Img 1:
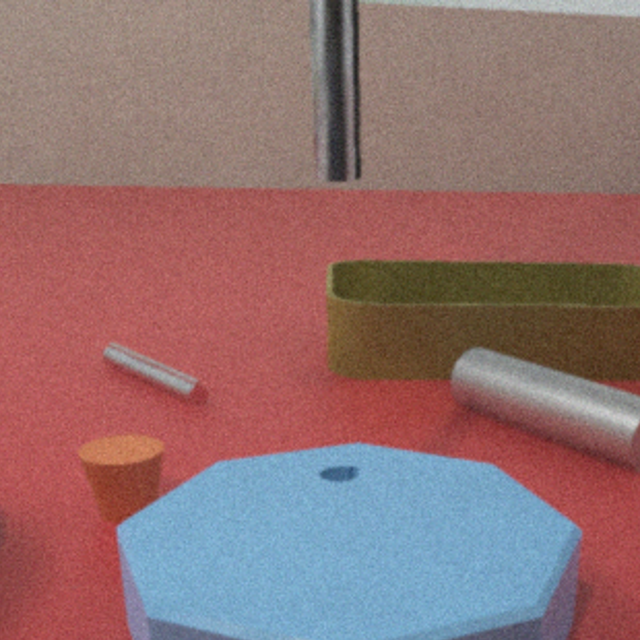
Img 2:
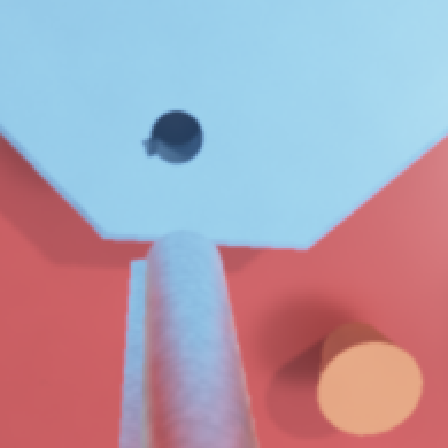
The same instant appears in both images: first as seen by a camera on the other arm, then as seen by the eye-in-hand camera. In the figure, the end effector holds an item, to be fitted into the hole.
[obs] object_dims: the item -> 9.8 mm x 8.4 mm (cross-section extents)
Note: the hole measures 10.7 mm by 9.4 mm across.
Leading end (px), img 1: (335, 179)
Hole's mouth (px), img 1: (339, 474)
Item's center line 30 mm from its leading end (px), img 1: (331, 18)
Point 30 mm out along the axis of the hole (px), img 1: (337, 352)
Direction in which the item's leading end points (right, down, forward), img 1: [-0.02, 0.91, 0.42]
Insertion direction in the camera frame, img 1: [-0.03, 0.91, 0.41]
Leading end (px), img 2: (183, 267)
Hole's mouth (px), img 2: (176, 137)
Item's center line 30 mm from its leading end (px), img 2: (194, 397)
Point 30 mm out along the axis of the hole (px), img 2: (177, 182)
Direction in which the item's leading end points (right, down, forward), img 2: [-0.05, -0.47, 0.88]
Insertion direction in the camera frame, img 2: [-0.03, -0.47, 0.88]
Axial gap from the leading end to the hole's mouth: 67.6 mm
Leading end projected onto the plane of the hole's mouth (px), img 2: (179, 133)
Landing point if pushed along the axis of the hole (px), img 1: (338, 475)

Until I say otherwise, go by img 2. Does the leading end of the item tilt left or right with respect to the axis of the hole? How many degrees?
Left, 1.1°

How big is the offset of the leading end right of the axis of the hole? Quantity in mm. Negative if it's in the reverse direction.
0.5

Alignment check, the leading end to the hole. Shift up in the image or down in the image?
Down

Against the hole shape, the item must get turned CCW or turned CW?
CCW

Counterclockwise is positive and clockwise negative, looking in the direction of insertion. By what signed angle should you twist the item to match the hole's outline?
+17.0°

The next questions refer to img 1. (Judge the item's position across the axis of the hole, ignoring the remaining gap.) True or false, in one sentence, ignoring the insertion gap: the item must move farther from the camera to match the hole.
True, it must move farther from the camera.
